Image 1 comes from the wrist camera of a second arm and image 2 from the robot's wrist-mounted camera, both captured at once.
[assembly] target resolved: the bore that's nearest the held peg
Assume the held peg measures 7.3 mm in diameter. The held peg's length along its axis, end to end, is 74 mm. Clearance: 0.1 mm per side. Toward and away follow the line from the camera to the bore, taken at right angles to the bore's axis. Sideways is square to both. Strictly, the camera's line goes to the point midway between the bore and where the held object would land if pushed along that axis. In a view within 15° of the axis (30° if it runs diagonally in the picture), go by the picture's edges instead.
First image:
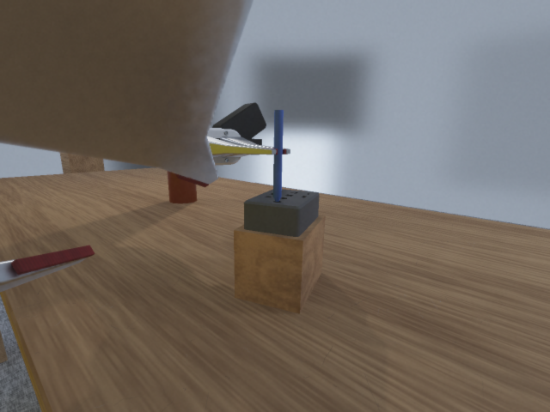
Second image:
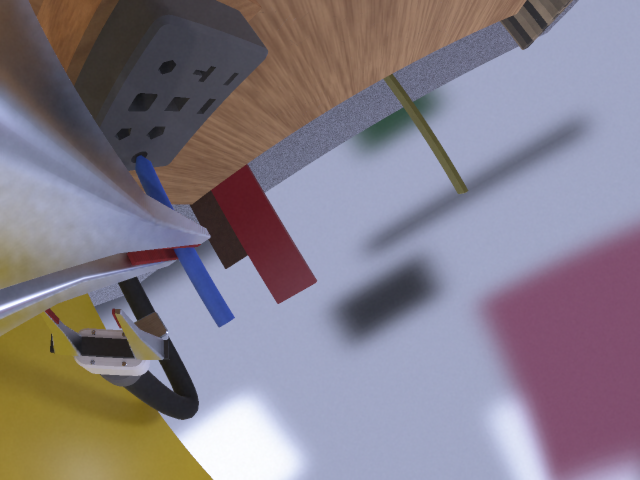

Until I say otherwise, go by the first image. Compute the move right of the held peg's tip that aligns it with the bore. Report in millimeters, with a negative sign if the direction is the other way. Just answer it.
0.1
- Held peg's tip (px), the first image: x=277, y=201
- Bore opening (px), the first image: x=277, y=201
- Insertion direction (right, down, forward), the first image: [-0.02, 0.97, 0.24]
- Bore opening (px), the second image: x=139, y=157
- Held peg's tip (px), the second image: x=139, y=157
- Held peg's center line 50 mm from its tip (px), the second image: x=193, y=266
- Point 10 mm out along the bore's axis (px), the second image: x=148, y=177
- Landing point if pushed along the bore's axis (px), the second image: x=139, y=157
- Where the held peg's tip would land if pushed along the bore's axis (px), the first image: x=277, y=201
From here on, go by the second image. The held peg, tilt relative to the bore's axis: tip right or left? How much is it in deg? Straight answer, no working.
Right, 0.1°
